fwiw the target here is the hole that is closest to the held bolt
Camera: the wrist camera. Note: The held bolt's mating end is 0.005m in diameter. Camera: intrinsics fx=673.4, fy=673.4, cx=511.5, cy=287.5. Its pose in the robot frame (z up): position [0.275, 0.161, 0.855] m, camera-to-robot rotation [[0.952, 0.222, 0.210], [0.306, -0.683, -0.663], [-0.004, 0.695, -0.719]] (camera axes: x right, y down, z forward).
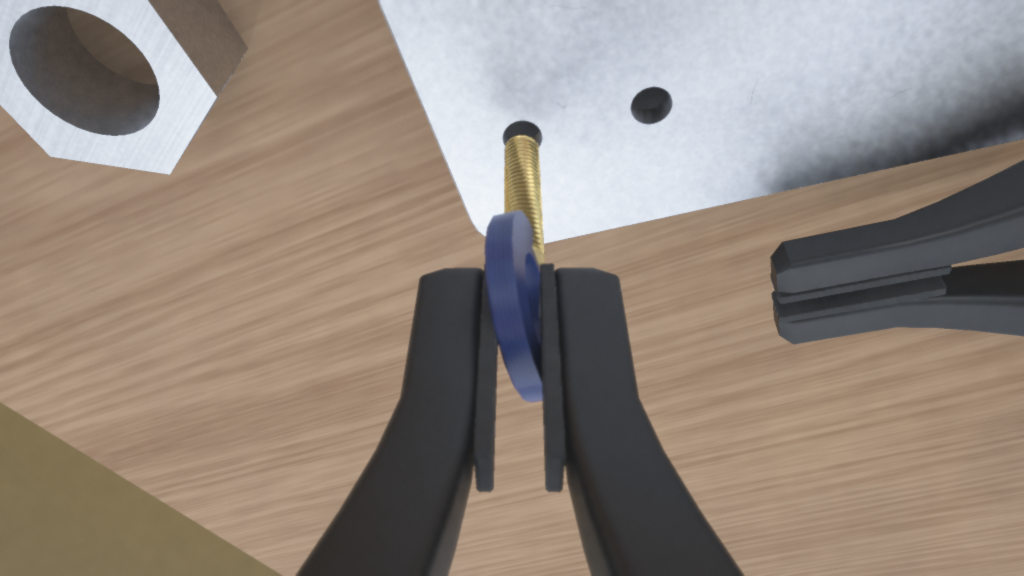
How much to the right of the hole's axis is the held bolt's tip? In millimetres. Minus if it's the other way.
-0.1
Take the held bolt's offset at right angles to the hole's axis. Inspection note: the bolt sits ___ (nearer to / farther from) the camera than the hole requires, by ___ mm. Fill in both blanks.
Nearer to, 1.7 mm
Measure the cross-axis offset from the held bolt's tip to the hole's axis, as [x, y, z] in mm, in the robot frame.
[0.7, -1.5, 0.0]
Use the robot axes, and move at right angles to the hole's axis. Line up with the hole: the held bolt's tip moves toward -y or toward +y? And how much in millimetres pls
1.5 mm -y
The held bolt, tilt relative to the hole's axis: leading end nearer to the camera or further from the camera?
Nearer
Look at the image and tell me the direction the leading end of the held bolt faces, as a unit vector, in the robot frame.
[-0.04, 0.08, -1.00]
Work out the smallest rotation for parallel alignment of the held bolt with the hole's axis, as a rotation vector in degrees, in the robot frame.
[-4, -2, 0]
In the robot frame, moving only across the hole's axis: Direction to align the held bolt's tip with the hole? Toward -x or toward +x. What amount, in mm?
0.7 mm +x
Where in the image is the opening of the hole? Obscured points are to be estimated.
x=522, y=138
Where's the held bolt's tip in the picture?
x=521, y=149
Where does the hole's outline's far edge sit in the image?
x=522, y=155
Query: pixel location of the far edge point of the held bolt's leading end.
x=521, y=162
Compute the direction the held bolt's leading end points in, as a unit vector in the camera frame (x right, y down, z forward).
[-0.01, -0.75, 0.66]
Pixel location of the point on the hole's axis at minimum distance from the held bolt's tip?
x=522, y=159
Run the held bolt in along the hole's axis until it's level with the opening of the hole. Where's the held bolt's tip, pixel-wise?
x=521, y=128
